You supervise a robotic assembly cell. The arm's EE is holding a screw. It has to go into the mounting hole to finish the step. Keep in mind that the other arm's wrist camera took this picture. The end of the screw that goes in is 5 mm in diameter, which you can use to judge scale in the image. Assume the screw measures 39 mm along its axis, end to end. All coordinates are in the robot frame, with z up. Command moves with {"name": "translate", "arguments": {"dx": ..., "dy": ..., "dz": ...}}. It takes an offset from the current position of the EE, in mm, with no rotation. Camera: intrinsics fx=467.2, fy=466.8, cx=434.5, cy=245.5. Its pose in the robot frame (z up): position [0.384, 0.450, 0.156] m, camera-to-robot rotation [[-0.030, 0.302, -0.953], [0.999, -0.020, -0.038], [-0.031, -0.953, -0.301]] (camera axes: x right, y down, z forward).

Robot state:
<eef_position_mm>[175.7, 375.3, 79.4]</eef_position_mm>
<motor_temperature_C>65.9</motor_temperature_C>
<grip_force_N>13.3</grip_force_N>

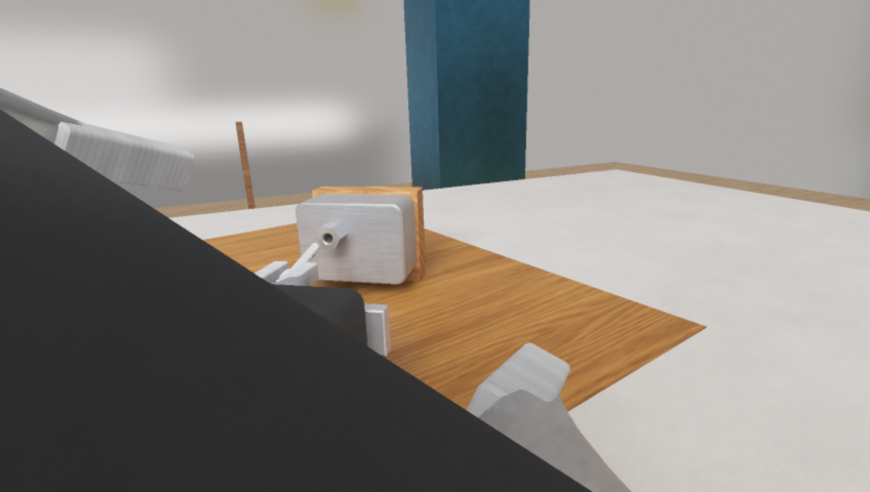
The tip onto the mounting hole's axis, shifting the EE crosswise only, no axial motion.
{"name": "translate", "arguments": {"dx": 0.0, "dy": 0.1, "dz": 0.2}}
